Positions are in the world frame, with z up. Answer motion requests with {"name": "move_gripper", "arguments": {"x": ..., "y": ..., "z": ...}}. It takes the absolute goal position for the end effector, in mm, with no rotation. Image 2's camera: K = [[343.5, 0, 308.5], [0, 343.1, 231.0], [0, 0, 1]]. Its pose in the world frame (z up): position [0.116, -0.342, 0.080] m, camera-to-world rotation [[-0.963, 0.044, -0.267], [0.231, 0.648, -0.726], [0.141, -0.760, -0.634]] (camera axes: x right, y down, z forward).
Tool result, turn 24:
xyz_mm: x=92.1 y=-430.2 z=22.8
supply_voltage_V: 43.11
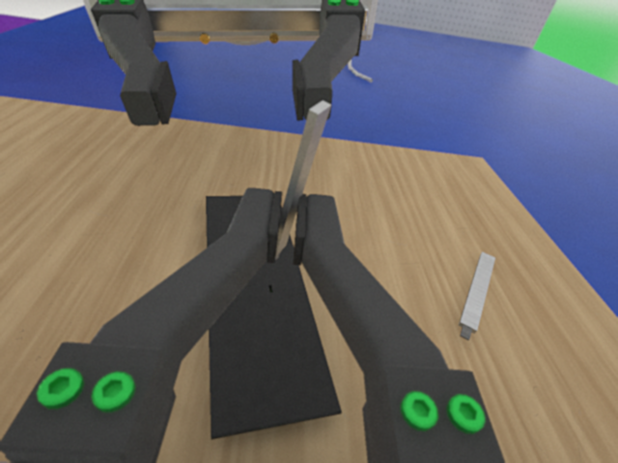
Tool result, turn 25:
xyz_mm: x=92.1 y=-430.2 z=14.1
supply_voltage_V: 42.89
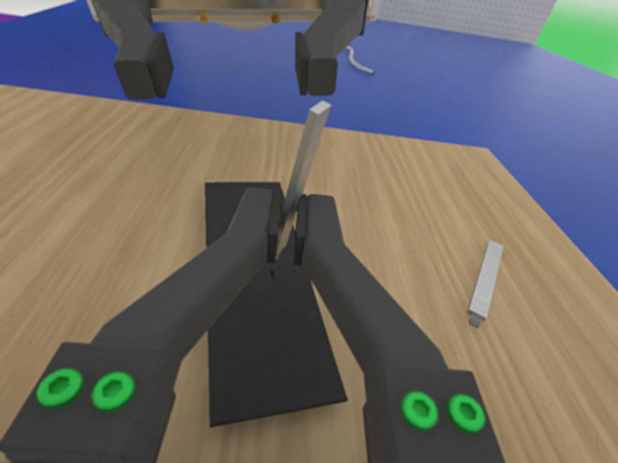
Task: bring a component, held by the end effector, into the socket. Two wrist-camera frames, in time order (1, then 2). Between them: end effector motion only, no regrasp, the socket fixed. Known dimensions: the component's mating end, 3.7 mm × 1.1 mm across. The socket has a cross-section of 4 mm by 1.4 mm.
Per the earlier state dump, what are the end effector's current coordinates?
x=92.1 y=-430.2 z=14.1
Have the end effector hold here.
{"name": "move_gripper", "arguments": {"x": 92.1, "y": -430.2, "z": 14.1}}
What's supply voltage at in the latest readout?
42.89 V
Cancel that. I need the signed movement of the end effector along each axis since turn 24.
x=0.0 y=0.0 z=-8.7
